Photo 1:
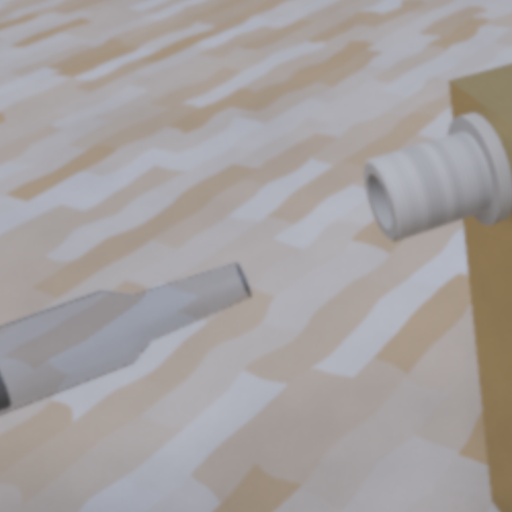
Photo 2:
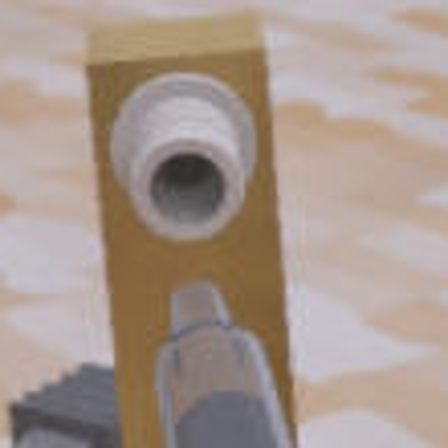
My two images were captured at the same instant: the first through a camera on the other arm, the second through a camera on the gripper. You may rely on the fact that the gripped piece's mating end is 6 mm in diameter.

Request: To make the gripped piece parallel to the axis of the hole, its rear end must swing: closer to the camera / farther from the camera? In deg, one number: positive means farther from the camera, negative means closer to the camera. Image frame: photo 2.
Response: -0.6
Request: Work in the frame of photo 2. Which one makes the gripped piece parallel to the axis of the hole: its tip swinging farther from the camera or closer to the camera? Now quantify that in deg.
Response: farther, 0.6°
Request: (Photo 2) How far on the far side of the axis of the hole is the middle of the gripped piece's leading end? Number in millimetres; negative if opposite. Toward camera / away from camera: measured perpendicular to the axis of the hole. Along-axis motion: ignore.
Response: 5
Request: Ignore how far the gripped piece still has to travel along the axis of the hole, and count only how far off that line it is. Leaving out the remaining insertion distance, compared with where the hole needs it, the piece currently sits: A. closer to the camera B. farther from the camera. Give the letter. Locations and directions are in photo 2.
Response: B
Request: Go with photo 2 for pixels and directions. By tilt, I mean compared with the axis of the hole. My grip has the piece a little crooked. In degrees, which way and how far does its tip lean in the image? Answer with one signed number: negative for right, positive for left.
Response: 2.7°
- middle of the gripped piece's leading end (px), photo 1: (243, 279)
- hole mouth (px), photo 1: (379, 201)
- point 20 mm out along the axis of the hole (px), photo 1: (229, 249)
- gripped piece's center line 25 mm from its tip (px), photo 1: (36, 357)
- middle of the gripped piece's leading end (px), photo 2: (196, 305)
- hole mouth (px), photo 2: (187, 189)
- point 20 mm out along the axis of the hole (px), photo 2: (193, 257)
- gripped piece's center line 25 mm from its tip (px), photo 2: (221, 418)
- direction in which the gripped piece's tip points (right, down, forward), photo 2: [-0.07, -0.22, 0.97]
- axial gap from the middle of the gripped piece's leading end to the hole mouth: 19 mm
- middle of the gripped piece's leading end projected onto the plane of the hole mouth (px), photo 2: (190, 236)
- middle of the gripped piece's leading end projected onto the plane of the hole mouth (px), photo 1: (384, 232)
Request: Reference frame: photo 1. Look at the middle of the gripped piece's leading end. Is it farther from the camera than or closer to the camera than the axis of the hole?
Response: farther
